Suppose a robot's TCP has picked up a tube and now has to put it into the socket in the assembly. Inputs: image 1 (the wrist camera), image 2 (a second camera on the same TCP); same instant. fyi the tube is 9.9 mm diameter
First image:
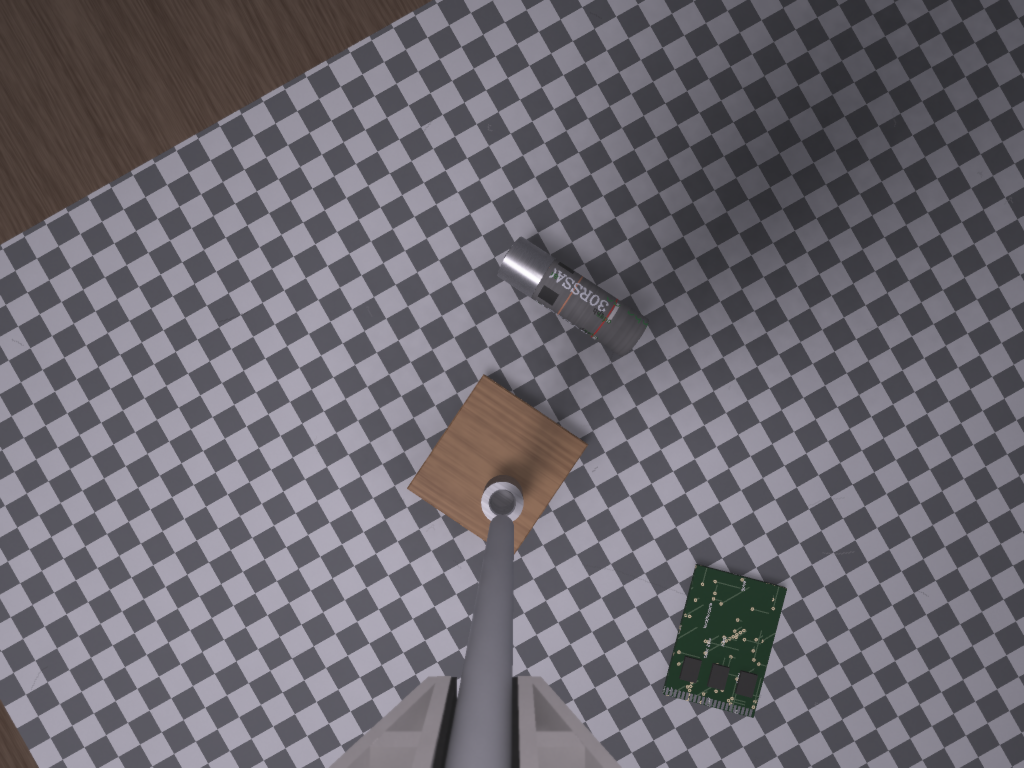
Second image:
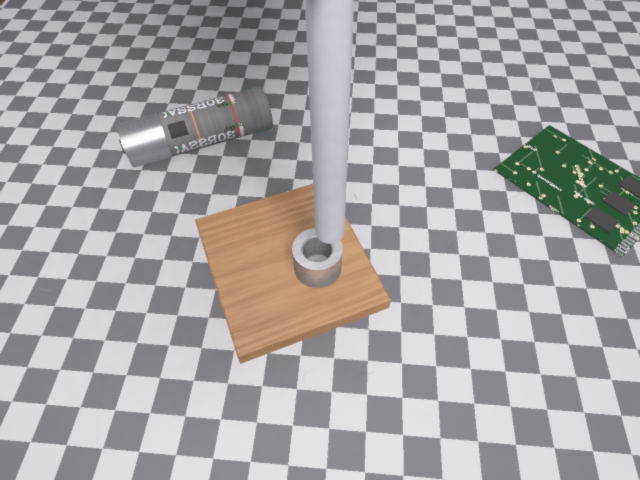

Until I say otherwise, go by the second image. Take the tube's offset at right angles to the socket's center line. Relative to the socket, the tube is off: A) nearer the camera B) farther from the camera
A
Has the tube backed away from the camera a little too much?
No
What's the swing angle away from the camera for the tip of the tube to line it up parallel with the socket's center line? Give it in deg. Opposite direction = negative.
0
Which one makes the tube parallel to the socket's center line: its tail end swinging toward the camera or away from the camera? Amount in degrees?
0°
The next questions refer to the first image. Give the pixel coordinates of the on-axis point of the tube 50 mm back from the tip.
[495, 591]
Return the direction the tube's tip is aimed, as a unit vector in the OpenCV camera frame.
[0.01, 0.01, 1.00]
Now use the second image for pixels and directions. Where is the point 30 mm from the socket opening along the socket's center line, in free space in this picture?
[316, 195]
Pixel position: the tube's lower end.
[329, 231]
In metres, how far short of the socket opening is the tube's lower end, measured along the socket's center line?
0.015 m
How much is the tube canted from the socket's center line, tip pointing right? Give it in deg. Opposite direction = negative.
1
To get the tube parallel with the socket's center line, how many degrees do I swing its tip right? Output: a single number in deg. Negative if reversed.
-1
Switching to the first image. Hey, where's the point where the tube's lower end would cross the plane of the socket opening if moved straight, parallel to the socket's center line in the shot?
[502, 515]
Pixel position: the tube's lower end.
[501, 527]
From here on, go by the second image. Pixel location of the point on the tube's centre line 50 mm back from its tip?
[329, 115]
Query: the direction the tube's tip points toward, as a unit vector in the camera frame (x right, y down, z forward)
[0.02, 0.57, 0.82]
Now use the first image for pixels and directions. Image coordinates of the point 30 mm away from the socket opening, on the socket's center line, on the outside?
[500, 527]
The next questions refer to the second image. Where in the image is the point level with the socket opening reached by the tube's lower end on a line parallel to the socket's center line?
[329, 254]
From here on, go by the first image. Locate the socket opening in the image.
[502, 502]
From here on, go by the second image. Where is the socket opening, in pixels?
[317, 248]
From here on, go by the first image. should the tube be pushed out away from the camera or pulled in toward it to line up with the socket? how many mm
pulled in toward the camera, 5 mm
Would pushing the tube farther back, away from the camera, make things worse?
Yes
